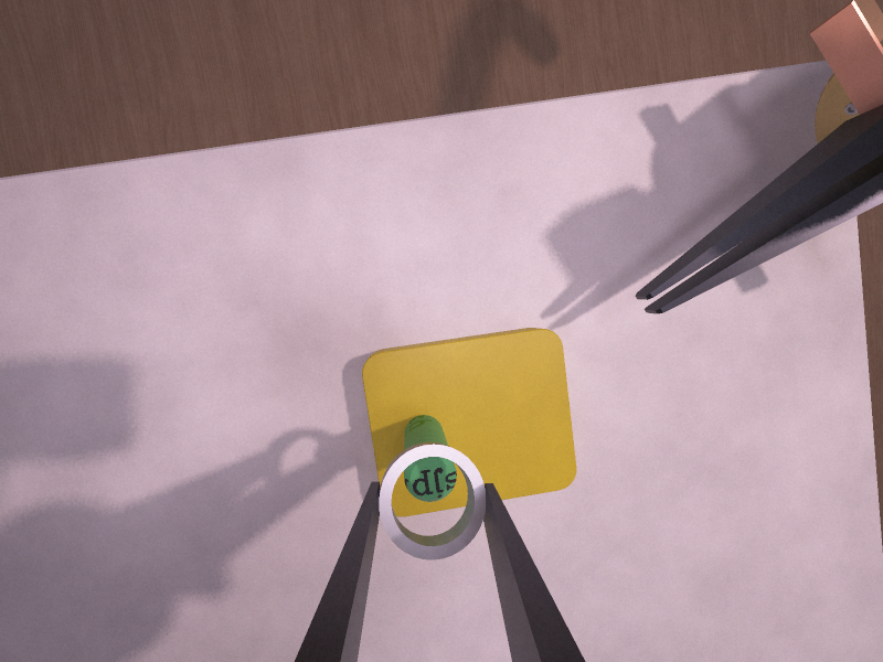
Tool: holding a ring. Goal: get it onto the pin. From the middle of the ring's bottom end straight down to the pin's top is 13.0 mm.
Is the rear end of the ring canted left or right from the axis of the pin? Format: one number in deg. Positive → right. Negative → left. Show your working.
Leading end at (429, 493)
10 mm back along its center line: (434, 501)
If it were straight, that would be at (432, 511)
The difference has a component of 3.4 px right
At about 3.64 px/mm, that's 3.4 / 3.64 = 0.9 mm
Its rear end leans asin(0.9 / 10) = 5° that way, so its leading end points left
Final answer: +5
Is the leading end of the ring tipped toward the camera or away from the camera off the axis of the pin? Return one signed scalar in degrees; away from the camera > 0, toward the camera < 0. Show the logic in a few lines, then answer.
If it were straight, the ring would be seen about 27° from end-on
It's seen about 13° from end-on
Its rear end leans 27 - 13 = 14° toward the camera, so its leading end points away from the camera
Final answer: +14
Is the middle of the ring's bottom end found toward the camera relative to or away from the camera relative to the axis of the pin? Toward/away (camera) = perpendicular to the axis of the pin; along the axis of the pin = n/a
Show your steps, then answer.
Leading end at (429, 493), pin at (431, 478)
Gap along the axis ≈ 13.0 mm
Pushed straight on, it lands at (427, 475)
Its miss has a component of 4.6 px toward the camera
Scale that way ≈ 2.87 px/mm
Offset = 4.6 / 2.87 = 1.6 mm
Final answer: Toward
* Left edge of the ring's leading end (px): (379, 503)
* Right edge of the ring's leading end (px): (477, 484)
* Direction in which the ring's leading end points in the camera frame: [-0.12, 0.20, 0.97]
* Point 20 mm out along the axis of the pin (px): (436, 510)
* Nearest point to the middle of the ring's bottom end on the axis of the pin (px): (434, 498)
